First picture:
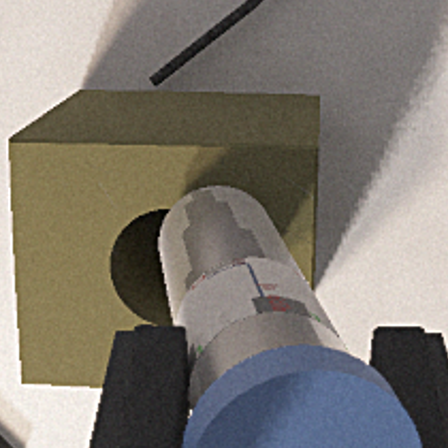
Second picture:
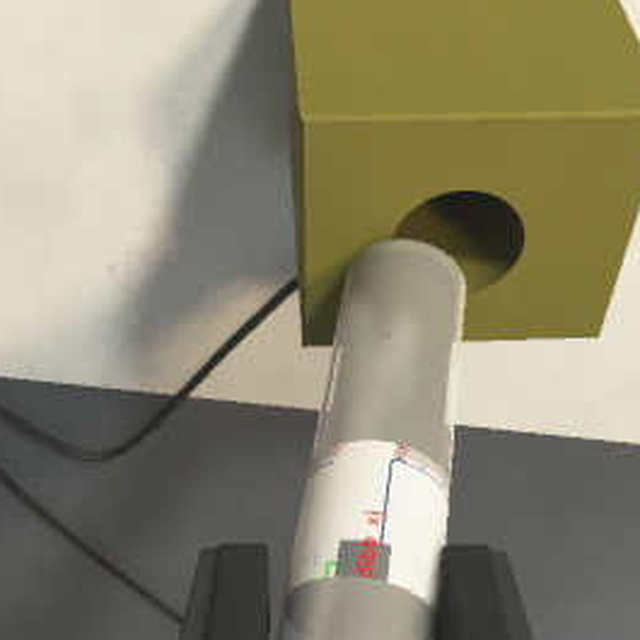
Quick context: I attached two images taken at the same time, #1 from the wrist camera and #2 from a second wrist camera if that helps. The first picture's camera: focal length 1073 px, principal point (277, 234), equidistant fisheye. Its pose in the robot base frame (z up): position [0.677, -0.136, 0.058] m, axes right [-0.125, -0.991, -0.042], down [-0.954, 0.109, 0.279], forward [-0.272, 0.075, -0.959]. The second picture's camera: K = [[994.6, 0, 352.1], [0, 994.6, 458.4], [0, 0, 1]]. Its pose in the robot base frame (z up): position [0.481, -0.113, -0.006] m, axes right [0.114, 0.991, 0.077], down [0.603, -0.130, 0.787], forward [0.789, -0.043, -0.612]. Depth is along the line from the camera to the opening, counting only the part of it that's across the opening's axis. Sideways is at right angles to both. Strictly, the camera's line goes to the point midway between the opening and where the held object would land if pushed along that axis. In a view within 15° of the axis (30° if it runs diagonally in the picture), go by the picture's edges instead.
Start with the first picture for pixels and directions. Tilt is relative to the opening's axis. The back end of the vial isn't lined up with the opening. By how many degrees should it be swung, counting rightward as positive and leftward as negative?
-10.7°

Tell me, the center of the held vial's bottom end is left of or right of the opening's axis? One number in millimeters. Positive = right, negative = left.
+7

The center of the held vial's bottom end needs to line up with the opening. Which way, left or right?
Left

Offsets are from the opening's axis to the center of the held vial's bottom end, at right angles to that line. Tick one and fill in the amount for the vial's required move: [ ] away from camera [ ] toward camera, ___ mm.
Away from camera, 10 mm

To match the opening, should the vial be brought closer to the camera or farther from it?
Farther

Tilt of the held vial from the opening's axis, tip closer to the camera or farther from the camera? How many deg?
Farther, 4.4 degrees

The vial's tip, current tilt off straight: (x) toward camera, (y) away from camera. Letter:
y
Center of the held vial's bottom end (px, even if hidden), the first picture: (216, 240)
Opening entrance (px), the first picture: (171, 269)
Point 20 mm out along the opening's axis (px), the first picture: (157, 300)
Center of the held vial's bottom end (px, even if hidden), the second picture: (405, 283)
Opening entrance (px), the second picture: (457, 246)
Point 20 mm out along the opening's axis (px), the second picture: (472, 318)
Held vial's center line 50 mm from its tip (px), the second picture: (378, 484)
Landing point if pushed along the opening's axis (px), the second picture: (404, 276)
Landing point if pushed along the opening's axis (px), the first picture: (217, 237)

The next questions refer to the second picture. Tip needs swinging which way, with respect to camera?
Toward the camera.

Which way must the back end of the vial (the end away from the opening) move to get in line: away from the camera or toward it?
Away from the camera
